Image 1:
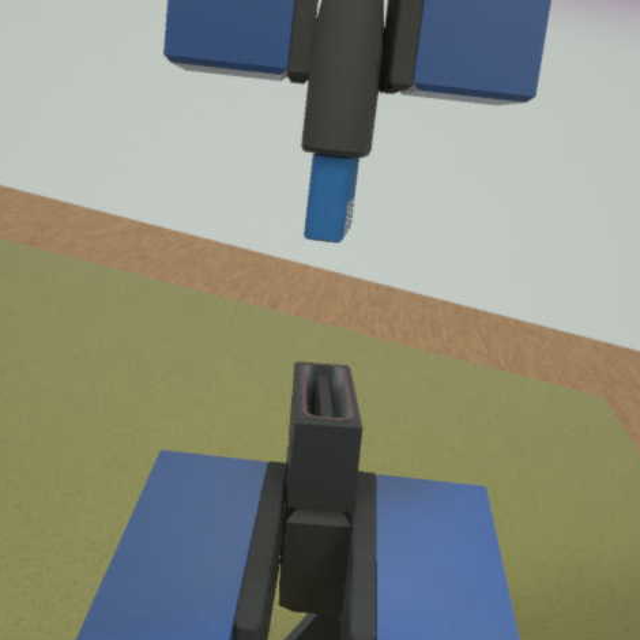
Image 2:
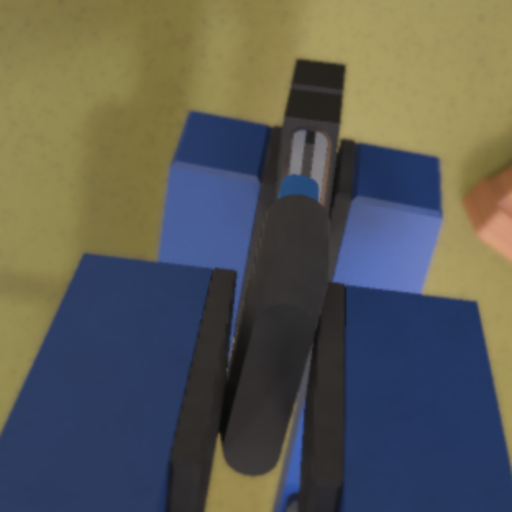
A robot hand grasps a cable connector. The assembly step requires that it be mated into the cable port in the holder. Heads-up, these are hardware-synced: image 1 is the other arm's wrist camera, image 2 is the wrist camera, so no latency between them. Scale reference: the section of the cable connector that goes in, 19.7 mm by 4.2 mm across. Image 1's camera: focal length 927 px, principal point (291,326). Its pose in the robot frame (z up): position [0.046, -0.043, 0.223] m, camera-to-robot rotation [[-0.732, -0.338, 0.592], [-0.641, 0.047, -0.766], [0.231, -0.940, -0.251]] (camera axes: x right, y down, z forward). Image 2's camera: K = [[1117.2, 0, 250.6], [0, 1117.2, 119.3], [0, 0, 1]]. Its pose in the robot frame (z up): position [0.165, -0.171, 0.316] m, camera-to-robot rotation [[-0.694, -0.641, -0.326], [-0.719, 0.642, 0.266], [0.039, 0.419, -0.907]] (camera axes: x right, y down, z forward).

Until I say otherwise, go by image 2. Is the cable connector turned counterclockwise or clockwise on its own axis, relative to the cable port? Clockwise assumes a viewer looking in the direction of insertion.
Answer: clockwise

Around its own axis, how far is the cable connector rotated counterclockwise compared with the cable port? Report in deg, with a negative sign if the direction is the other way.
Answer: -7

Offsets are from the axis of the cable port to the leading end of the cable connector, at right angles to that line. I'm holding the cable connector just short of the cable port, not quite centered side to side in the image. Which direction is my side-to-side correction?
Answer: Rightward.

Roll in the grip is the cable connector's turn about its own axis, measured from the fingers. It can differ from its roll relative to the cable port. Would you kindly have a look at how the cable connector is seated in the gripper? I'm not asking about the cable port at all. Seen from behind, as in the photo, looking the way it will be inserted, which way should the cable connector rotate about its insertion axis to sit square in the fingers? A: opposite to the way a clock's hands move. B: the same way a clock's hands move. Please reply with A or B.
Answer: A

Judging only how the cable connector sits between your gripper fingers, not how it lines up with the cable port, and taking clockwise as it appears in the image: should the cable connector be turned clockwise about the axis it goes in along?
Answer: No

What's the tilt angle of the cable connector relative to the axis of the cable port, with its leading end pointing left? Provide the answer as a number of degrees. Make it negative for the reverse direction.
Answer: 2

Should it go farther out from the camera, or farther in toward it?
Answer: Farther out from the camera, 3 mm.

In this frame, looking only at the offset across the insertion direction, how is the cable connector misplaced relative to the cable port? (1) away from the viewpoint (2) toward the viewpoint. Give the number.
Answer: 2

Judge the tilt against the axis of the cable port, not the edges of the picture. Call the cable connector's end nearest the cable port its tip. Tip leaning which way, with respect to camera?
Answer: Away from the camera.

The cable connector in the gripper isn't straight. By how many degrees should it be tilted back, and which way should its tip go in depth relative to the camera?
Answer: 2°, tip toward the camera
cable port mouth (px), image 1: (325,389)
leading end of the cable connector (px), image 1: (328,232)
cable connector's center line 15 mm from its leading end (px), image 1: (344,101)
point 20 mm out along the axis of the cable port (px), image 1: (341,222)
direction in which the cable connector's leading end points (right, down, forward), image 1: [-0.11, 0.97, 0.21]
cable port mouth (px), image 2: (302,201)
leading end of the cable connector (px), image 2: (283,251)
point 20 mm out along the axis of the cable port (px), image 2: (289,281)
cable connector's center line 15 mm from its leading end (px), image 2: (275,320)
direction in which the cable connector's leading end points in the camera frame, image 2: [0.08, -0.37, 0.93]
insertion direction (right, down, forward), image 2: [0.11, -0.39, 0.91]
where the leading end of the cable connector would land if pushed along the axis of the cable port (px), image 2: (295,180)
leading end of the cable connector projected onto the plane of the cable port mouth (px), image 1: (315,381)

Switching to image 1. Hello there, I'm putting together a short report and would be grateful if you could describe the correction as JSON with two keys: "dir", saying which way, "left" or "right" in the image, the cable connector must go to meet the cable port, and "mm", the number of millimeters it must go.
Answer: {"dir": "right", "mm": 1}
